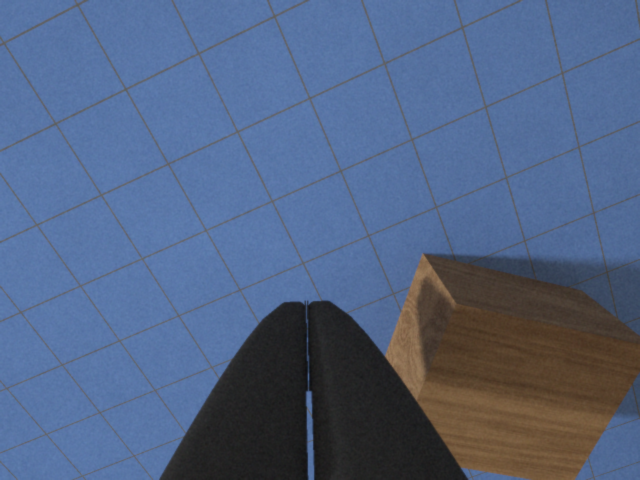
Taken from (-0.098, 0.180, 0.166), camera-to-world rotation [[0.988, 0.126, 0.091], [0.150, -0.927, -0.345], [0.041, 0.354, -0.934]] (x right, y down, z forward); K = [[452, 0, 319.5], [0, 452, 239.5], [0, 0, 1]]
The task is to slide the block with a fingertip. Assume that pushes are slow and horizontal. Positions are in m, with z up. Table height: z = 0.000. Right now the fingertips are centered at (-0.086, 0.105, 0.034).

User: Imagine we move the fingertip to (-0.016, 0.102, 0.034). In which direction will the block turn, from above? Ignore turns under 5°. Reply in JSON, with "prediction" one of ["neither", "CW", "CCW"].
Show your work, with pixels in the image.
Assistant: The push goes from (306, 312) to (503, 342).
In the image, it goes mostly right.
The center of mass is at (494, 366). Projected to the push's height, it's at (509, 389).
The push's line passes above the center of mass.
Pushing right, above the center of mass, turns it clockwise.
Answer: {"prediction": "CW"}

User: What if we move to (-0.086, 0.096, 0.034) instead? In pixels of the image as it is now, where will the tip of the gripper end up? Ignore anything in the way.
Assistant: (303, 334)

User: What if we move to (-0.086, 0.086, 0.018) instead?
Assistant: (299, 333)

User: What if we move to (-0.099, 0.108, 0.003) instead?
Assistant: (274, 262)
